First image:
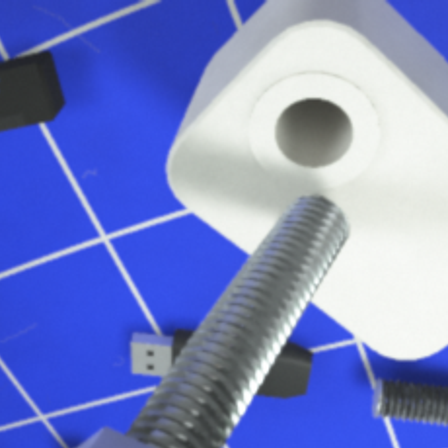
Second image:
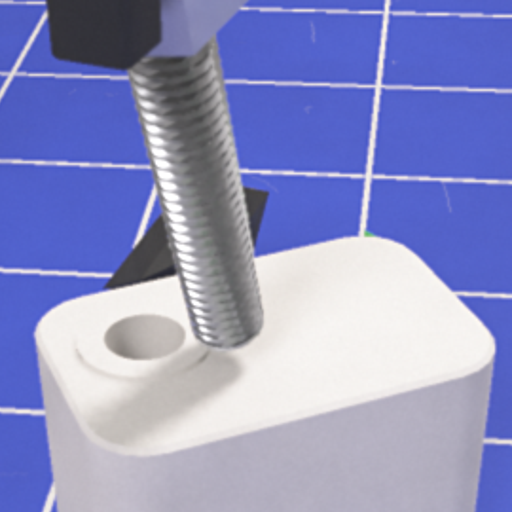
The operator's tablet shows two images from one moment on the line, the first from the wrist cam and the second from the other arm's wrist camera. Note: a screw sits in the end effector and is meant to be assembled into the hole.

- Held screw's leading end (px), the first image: [318, 222]
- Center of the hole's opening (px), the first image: [313, 133]
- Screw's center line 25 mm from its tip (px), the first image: [261, 306]
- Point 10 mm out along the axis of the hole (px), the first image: [311, 159]
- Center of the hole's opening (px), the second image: [144, 336]
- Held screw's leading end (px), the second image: [228, 324]
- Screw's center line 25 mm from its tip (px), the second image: [204, 214]
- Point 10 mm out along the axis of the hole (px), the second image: [141, 283]
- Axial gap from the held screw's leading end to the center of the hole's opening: 5.6 mm
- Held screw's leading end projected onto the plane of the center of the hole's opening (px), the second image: [228, 353]
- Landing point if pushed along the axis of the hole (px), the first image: [319, 206]

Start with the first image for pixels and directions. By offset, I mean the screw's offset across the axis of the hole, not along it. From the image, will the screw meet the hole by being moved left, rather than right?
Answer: Yes

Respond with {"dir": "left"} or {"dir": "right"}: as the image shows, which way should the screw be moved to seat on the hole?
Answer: {"dir": "left"}

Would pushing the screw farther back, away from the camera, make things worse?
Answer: Yes

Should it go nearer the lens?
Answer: Yes

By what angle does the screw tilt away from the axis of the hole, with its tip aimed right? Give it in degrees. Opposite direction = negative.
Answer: 19

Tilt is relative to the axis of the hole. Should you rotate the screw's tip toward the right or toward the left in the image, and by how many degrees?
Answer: Toward the left, 19°

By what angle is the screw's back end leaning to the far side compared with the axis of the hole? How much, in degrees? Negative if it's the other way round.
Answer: 2

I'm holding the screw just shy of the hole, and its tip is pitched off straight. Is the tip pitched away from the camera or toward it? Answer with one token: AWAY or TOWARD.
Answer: TOWARD

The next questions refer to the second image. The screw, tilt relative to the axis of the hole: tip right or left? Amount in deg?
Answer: 7 degrees right

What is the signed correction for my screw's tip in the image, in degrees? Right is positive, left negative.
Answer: -7°
